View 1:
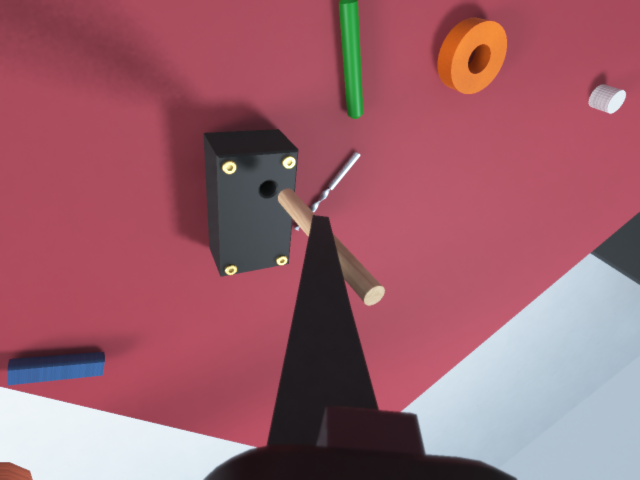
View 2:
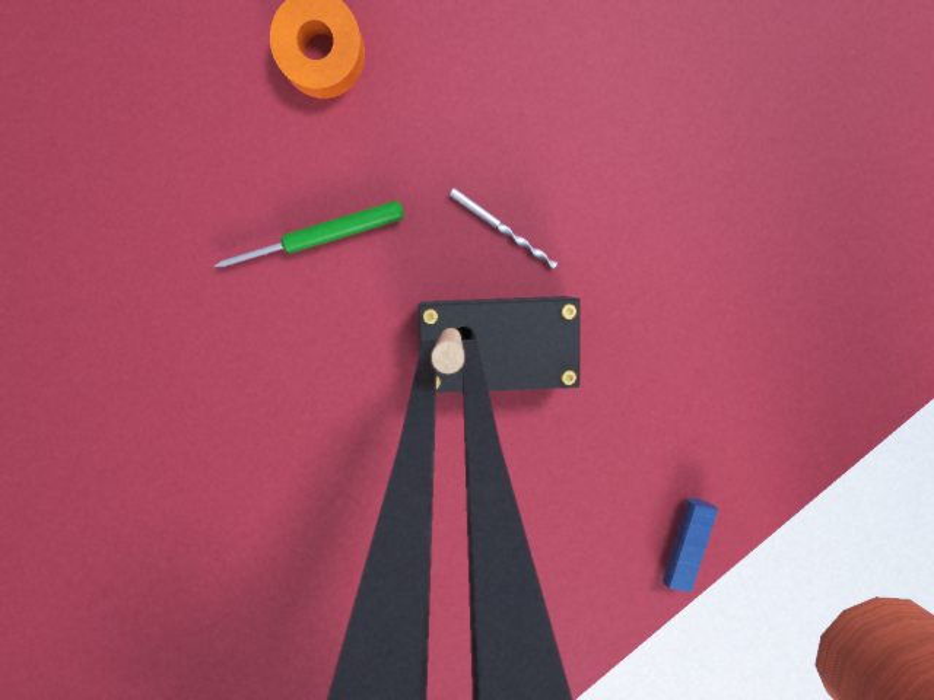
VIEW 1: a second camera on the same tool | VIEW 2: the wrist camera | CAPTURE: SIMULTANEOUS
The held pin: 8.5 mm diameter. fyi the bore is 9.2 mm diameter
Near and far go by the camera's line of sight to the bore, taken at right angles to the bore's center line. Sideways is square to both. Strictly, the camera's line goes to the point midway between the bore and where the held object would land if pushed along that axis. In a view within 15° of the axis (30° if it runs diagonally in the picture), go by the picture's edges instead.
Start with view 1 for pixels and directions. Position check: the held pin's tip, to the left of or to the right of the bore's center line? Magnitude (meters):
Right, 0.0049 m
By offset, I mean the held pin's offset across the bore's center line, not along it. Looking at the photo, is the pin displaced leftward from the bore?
No
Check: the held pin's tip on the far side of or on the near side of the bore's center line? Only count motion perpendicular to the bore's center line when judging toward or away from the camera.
Near side
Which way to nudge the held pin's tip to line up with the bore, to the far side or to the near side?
Far side
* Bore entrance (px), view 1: x=268, y=189
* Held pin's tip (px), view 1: x=286, y=196
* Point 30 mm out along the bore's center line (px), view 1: x=289, y=219
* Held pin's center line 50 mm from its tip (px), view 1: x=339, y=256
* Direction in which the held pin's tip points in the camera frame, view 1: [-0.46, -0.53, 0.71]
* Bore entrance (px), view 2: x=463, y=336
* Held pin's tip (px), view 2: x=450, y=338
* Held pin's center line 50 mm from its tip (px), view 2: x=449, y=349
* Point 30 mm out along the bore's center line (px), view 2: x=465, y=346
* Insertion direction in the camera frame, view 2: [0.00, -0.16, 0.99]
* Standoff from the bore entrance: 0.0192 m
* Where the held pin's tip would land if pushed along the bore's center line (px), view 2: x=450, y=333
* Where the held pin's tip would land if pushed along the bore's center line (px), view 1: x=272, y=178
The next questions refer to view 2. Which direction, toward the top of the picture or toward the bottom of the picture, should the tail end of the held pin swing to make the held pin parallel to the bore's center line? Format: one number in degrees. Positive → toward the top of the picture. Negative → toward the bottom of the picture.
-3
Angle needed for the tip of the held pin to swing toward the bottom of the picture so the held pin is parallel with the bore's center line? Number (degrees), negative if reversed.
-3
